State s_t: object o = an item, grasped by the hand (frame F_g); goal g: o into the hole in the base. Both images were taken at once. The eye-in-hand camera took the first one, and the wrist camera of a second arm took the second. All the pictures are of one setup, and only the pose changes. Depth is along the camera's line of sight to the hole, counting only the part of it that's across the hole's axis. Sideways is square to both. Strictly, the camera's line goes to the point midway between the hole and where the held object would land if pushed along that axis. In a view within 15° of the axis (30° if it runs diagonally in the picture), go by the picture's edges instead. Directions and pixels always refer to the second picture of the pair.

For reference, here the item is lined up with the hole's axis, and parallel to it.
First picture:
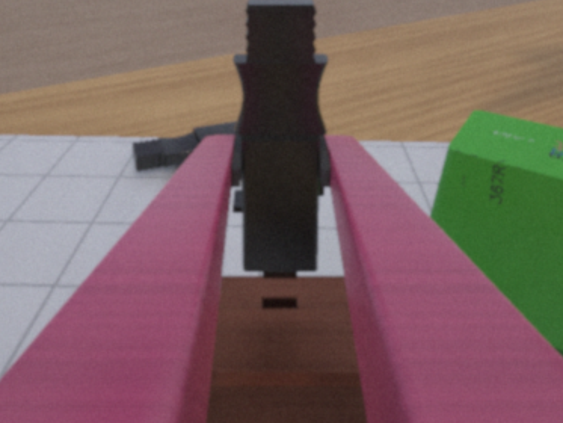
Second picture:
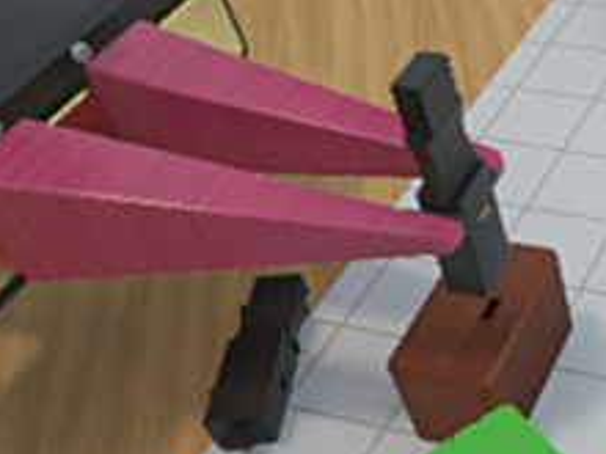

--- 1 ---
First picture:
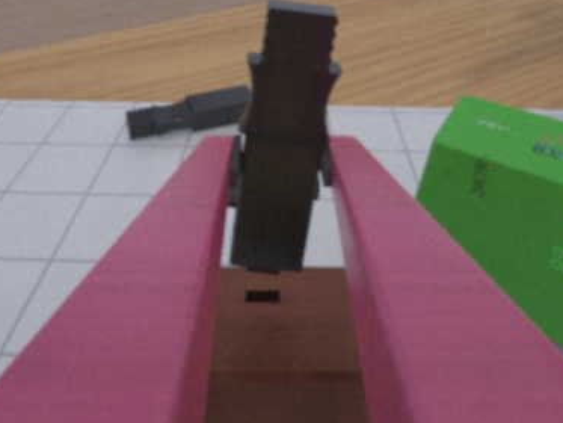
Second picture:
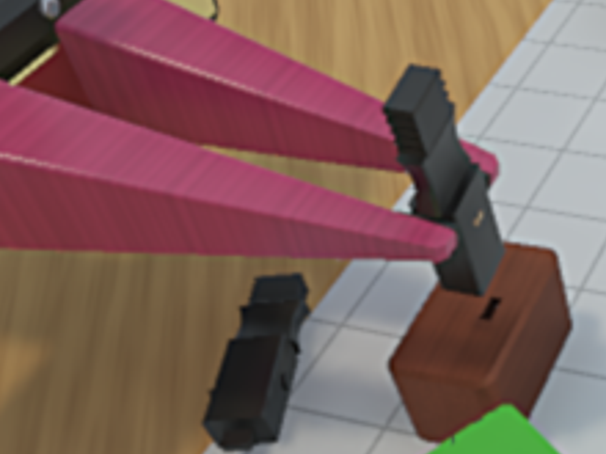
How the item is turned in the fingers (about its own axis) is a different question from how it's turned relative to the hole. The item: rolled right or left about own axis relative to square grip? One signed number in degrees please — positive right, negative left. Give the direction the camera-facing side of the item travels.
+0.2

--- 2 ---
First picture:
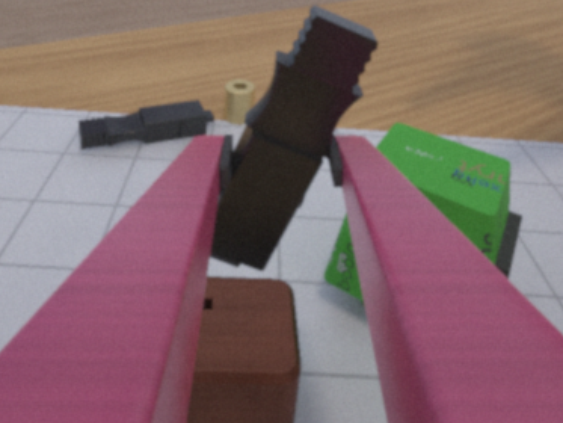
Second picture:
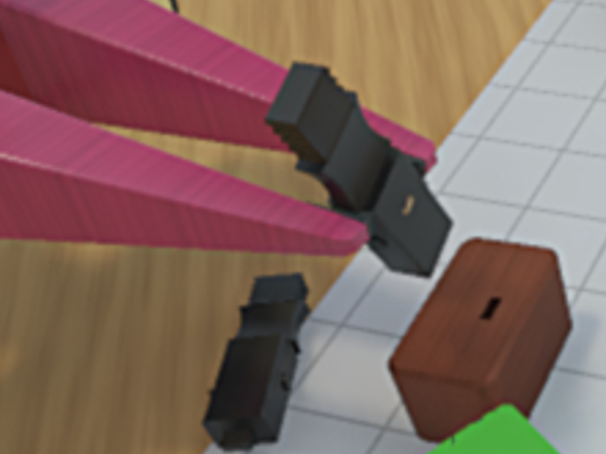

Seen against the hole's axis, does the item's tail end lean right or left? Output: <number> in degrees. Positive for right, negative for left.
-12.0

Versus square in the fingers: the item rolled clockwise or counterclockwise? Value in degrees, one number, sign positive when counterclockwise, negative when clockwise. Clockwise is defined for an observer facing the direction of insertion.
-0.2

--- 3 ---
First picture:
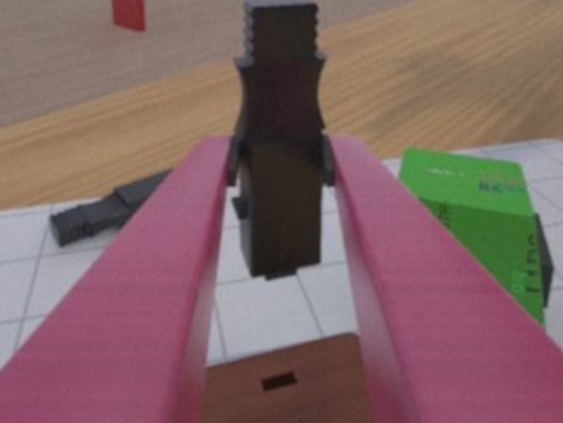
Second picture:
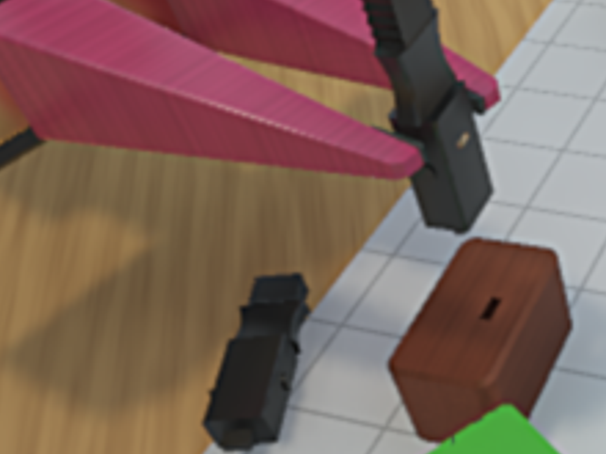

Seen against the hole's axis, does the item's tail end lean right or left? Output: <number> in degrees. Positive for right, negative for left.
-0.1

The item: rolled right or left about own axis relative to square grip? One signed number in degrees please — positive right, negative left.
+16.1

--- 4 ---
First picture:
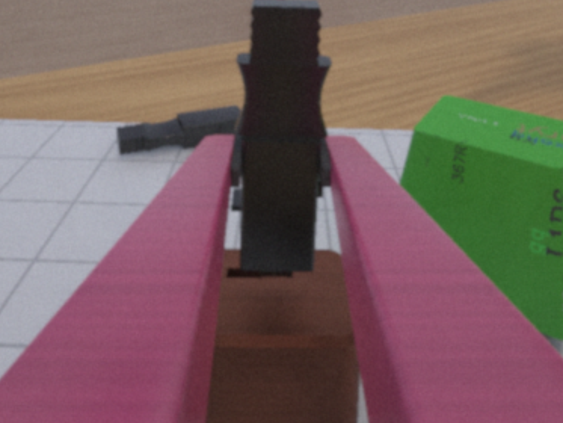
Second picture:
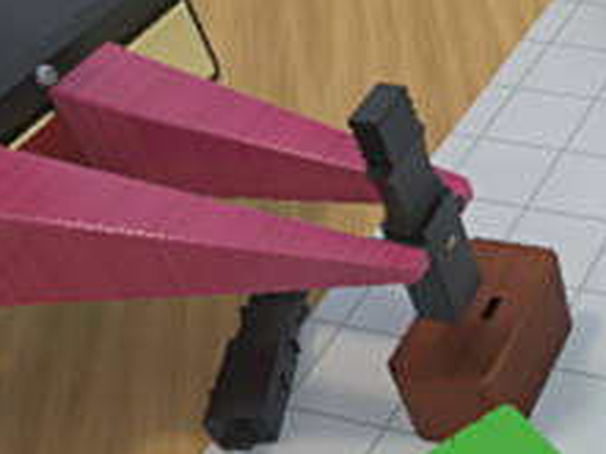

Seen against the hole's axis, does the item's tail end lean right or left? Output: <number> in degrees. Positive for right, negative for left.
-1.3

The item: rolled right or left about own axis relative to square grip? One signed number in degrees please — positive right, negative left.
0.0

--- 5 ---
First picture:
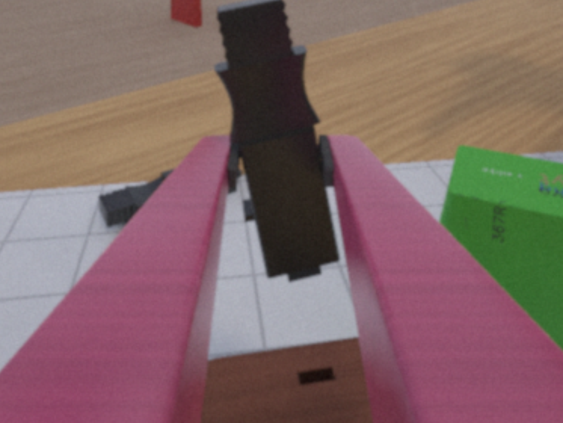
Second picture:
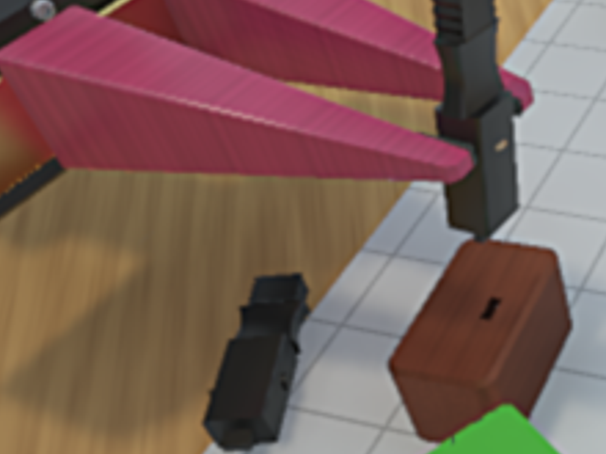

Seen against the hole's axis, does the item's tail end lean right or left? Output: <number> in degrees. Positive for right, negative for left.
+8.9

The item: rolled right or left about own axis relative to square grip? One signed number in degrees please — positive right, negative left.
+5.7
